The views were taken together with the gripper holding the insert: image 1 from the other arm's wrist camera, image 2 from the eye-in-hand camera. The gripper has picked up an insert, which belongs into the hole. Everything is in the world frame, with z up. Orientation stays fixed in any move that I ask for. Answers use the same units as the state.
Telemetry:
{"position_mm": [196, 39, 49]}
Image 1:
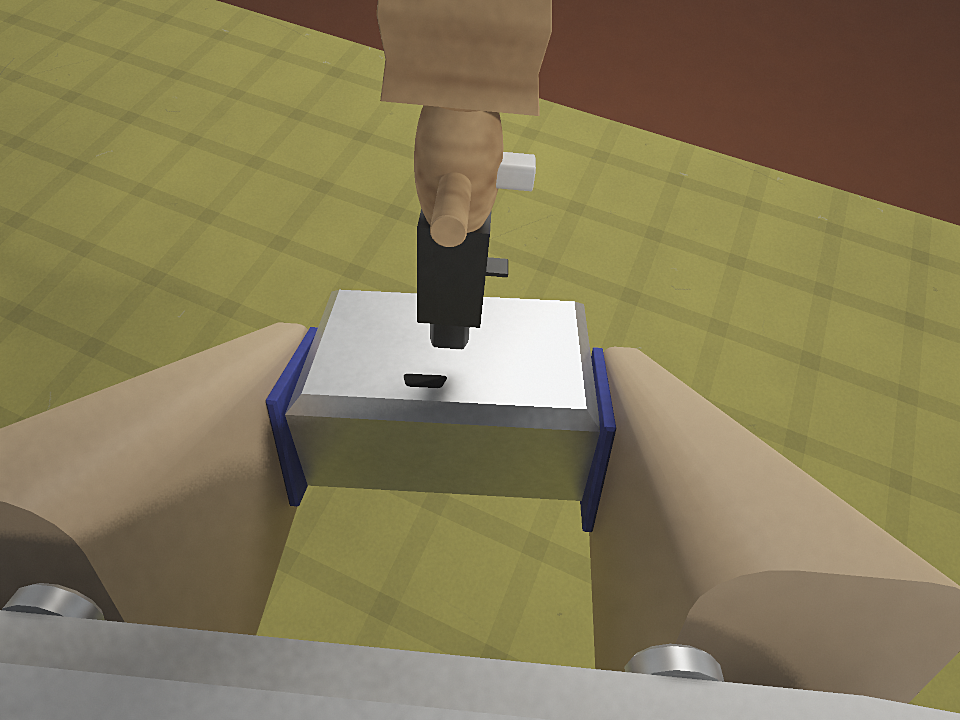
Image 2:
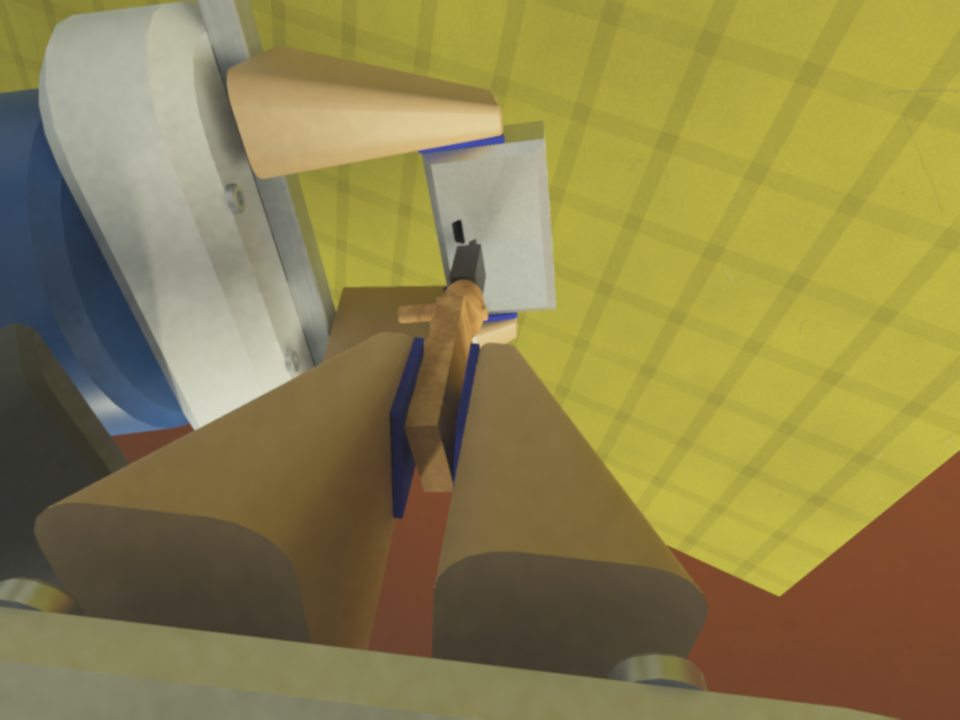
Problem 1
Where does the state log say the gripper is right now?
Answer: [196, 39, 49]
